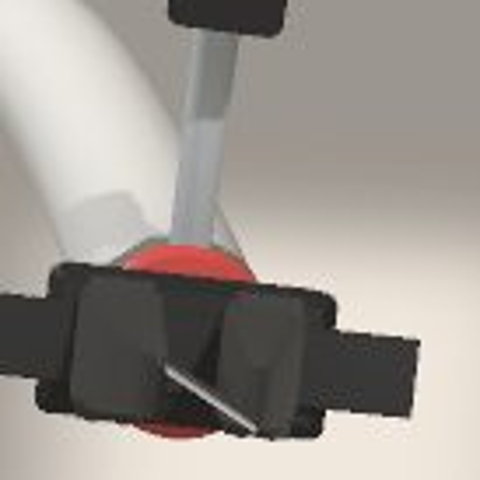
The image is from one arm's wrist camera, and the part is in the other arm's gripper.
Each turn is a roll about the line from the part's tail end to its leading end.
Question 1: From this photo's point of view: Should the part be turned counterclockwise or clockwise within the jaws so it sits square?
counterclockwise
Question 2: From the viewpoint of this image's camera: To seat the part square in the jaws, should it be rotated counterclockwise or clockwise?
counterclockwise
